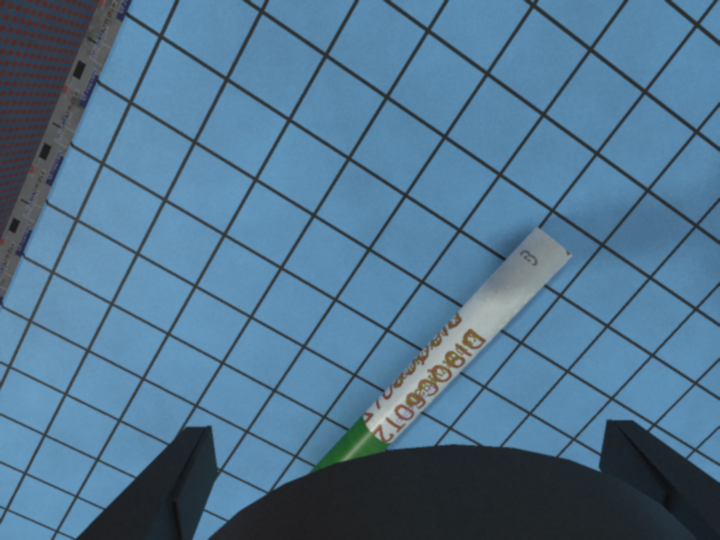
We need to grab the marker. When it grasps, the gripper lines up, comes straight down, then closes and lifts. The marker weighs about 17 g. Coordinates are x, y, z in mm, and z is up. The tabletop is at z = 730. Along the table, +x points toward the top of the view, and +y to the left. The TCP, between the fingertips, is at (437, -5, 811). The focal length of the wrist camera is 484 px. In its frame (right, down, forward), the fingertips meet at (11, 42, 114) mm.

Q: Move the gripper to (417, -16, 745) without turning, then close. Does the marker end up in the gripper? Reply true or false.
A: false

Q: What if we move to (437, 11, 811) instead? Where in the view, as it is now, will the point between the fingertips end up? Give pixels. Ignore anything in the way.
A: (340, 446)

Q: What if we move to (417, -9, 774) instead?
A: (406, 419)

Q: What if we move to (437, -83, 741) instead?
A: (599, 320)

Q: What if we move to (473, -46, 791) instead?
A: (568, 271)

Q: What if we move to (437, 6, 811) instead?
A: (359, 443)

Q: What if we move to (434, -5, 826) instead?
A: (414, 509)

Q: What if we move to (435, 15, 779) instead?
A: (328, 379)

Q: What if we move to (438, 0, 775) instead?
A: (381, 366)
